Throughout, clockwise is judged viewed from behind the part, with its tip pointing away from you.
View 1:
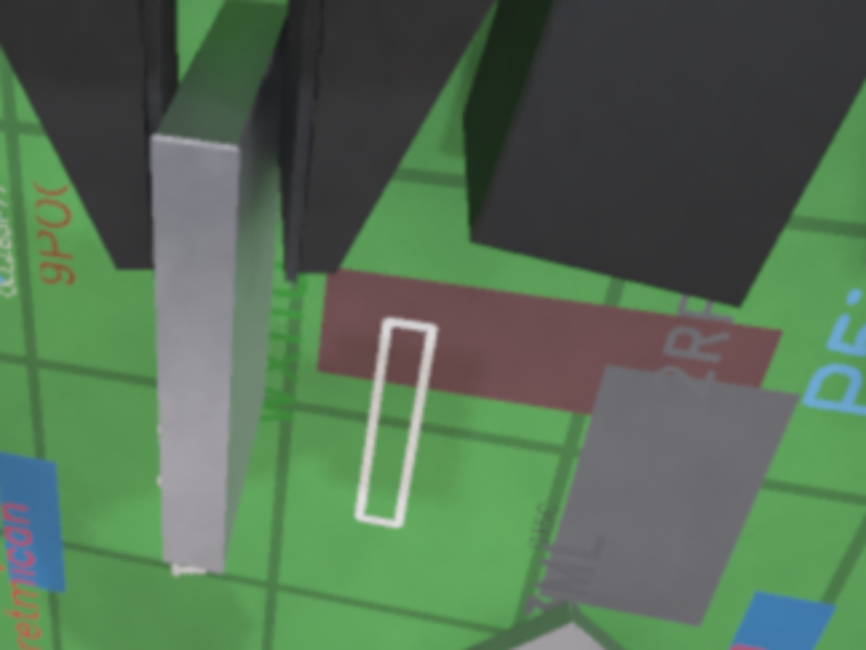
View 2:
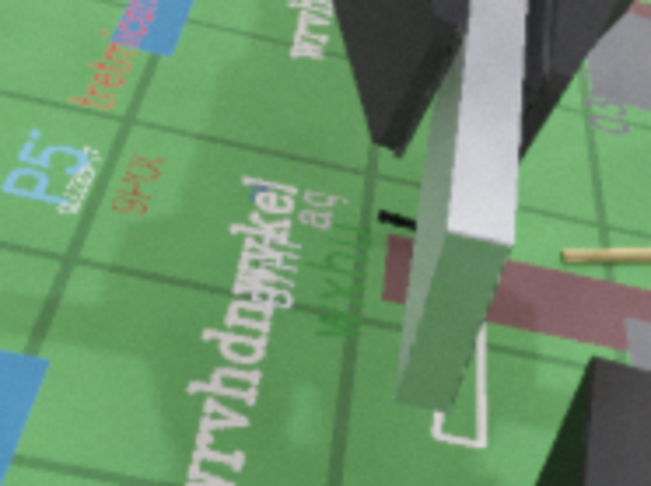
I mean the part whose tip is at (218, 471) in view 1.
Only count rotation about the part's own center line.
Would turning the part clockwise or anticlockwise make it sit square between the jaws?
anticlockwise
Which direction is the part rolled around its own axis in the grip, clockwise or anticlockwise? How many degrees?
11° clockwise
